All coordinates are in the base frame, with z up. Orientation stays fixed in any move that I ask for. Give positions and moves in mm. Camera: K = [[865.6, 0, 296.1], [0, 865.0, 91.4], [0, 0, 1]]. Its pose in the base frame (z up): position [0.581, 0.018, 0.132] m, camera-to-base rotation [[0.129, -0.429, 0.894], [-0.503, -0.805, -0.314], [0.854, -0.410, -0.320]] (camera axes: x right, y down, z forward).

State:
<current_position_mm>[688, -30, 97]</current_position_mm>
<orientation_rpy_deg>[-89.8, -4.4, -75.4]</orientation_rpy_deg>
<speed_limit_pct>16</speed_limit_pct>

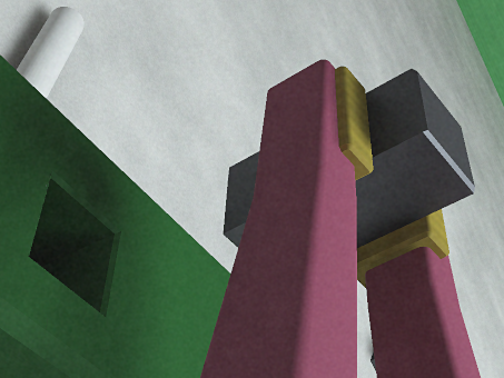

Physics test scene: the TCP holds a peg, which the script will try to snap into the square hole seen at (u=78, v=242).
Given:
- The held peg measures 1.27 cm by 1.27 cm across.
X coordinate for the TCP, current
688 mm
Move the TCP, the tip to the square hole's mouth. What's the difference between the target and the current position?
[-8, 12, -19]
